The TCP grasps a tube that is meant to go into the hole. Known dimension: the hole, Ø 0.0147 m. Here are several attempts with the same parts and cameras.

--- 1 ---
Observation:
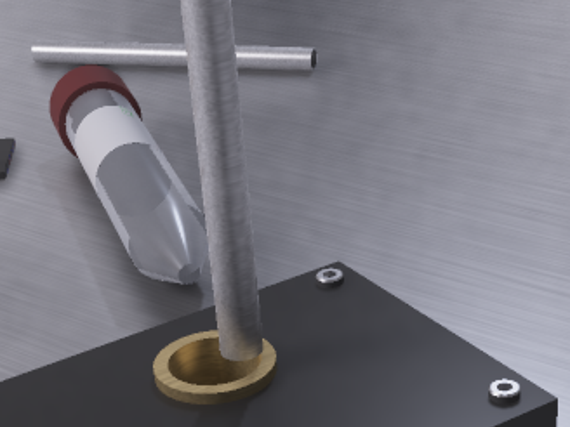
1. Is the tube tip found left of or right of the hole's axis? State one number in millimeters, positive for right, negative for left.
4.4
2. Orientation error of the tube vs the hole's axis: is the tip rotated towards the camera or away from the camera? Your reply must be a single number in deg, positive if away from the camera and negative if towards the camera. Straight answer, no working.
0
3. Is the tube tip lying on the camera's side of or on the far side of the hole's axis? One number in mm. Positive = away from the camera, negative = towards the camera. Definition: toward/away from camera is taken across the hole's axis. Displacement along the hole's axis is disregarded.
0.6
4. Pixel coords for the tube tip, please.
(241, 349)
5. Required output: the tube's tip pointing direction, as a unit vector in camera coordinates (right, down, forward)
[0.08, 0.82, 0.57]
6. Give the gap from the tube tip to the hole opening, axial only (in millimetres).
1.0

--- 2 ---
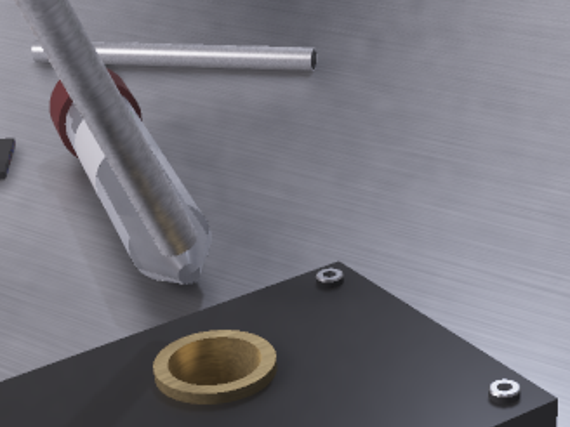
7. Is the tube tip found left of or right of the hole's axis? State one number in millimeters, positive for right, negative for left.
-3.3
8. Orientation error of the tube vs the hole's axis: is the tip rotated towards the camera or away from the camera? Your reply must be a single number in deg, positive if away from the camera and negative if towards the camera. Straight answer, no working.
11
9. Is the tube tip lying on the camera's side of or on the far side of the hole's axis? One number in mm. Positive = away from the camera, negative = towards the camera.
21.3
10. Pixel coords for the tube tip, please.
(178, 242)
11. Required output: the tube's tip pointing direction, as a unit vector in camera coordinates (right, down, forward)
[0.37, 0.62, 0.69]
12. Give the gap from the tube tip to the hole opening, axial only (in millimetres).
10.5

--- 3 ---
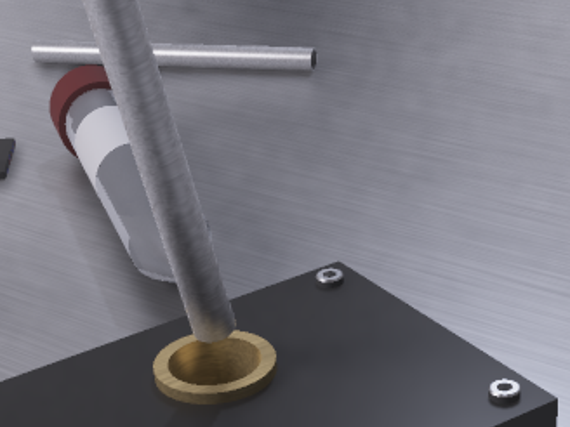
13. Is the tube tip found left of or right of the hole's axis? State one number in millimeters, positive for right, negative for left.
0.6
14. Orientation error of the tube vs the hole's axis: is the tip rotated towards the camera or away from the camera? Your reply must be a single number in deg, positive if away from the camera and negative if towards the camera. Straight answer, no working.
9
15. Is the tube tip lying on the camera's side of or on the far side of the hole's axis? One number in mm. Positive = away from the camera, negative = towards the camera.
0.1
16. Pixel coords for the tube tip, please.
(214, 328)
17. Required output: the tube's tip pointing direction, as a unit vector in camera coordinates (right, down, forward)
[0.22, 0.70, 0.68]
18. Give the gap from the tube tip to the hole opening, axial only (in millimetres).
5.6

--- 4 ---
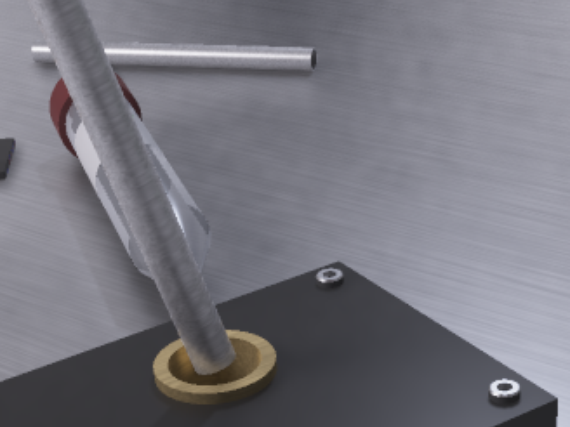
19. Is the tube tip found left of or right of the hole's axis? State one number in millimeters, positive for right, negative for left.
0.1
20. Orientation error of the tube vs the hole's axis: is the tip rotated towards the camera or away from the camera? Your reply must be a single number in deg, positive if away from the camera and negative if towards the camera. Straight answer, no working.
-3
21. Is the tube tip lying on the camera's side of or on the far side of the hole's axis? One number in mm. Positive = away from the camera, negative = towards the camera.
-2.2
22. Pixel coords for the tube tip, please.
(215, 361)
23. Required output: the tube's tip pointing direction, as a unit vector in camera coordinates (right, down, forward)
[0.34, 0.78, 0.52]
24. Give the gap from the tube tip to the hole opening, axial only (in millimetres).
1.1

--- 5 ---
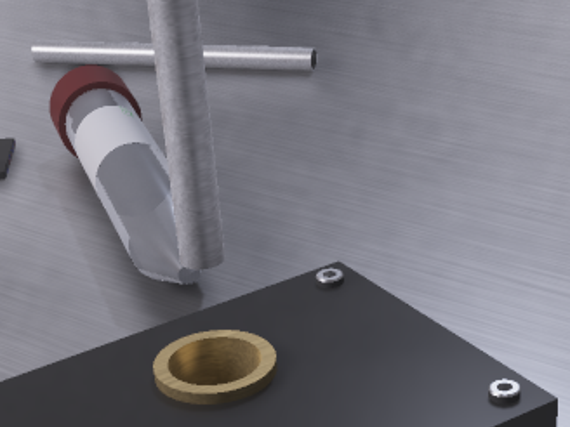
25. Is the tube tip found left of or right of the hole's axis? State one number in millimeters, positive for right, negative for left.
0.0
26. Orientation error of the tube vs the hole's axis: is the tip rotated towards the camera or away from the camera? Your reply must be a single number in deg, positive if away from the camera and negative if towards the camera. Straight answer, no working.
0
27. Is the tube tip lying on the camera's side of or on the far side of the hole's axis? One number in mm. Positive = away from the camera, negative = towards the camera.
0.0
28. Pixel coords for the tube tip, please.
(202, 259)
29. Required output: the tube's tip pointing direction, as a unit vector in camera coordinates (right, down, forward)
[0.08, 0.82, 0.57]
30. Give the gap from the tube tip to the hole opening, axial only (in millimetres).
17.5

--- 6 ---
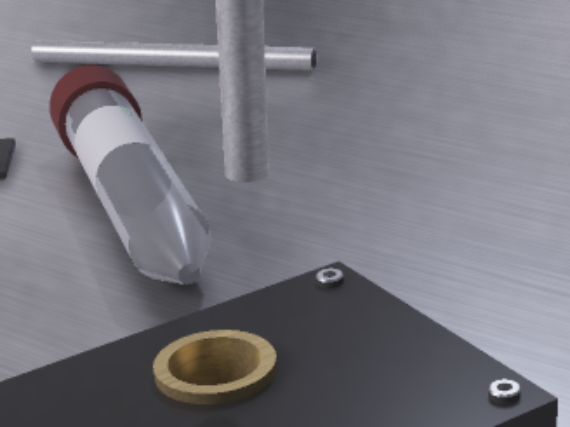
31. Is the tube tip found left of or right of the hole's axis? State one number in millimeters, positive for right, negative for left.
8.0
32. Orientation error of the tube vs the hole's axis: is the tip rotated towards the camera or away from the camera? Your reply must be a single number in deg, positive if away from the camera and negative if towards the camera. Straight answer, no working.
-1
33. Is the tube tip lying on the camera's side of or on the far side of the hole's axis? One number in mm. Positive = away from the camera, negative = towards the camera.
11.7
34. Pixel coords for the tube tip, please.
(247, 173)
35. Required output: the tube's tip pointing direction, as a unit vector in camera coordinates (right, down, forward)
[0.04, 0.83, 0.56]
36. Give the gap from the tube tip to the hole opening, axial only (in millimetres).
25.3

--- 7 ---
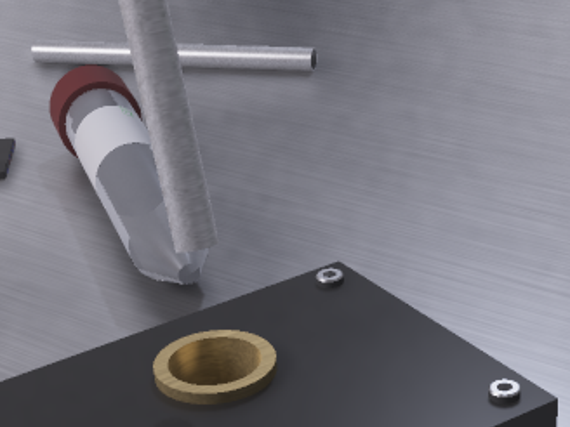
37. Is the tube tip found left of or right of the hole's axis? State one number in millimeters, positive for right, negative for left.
-0.6
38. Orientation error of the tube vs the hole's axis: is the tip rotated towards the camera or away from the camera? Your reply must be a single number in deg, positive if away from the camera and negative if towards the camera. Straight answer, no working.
-15
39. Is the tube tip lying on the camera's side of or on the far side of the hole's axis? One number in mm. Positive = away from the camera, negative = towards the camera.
4.1
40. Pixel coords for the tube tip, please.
(197, 246)
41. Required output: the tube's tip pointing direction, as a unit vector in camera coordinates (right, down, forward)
[0.20, 0.92, 0.34]
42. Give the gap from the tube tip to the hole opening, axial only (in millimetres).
17.7

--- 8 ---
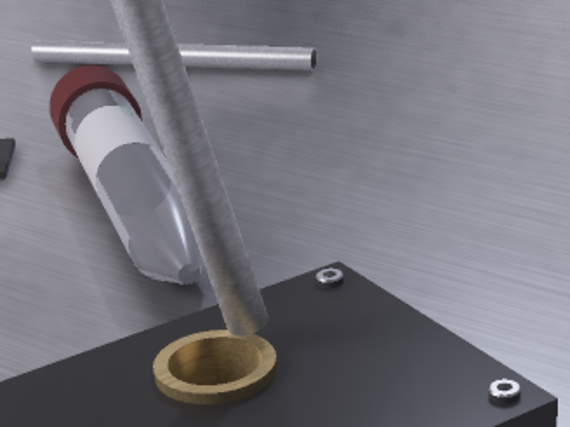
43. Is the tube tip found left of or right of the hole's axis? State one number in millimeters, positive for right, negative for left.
5.9
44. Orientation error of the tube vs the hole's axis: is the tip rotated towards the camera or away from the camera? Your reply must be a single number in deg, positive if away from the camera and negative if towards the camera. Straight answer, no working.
2
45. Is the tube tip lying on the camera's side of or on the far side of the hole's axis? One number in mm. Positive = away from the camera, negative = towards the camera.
6.5
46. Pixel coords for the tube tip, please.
(248, 323)
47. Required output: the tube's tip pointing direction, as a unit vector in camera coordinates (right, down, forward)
[0.27, 0.76, 0.59]
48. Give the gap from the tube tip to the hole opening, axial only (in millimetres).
2.3
